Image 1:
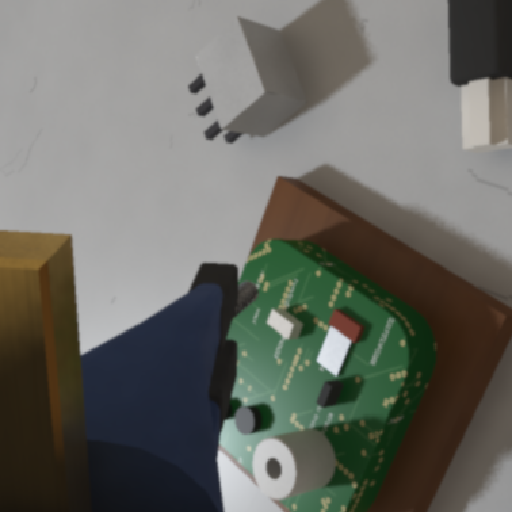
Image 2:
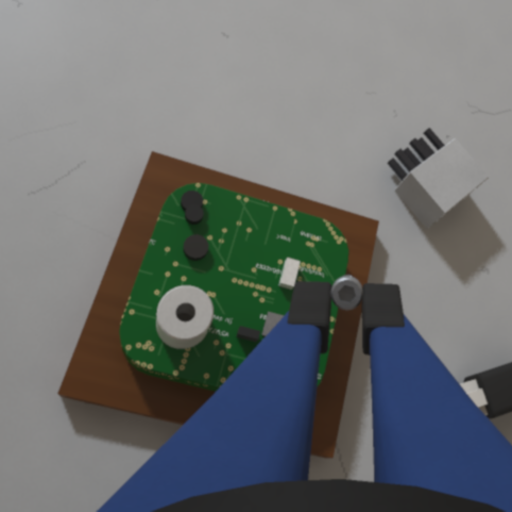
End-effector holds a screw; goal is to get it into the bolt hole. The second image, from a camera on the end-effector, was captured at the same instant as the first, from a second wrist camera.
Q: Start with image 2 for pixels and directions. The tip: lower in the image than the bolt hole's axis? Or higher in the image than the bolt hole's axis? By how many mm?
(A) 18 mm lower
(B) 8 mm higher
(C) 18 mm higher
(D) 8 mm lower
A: B

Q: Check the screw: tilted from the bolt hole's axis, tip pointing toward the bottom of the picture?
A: No

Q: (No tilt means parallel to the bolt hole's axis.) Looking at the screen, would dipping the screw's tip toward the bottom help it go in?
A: Yes

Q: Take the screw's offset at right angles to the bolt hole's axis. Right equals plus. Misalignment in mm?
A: 42 mm

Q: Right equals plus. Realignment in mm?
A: -42 mm
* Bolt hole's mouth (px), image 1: [273, 468]
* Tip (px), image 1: [249, 290]
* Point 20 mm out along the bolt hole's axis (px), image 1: [209, 485]
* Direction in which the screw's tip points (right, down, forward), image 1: [0.34, -0.34, 0.88]
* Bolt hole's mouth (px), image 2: [185, 312]
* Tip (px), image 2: [347, 283]
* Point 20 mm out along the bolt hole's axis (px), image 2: [190, 294]
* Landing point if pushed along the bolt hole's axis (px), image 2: [335, 294]
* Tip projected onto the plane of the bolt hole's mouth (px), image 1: [286, 290]

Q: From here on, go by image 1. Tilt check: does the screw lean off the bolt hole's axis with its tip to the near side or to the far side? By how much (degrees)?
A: Far side, 13.2 degrees

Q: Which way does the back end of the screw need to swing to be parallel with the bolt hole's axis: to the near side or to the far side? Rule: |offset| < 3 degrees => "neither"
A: Far side
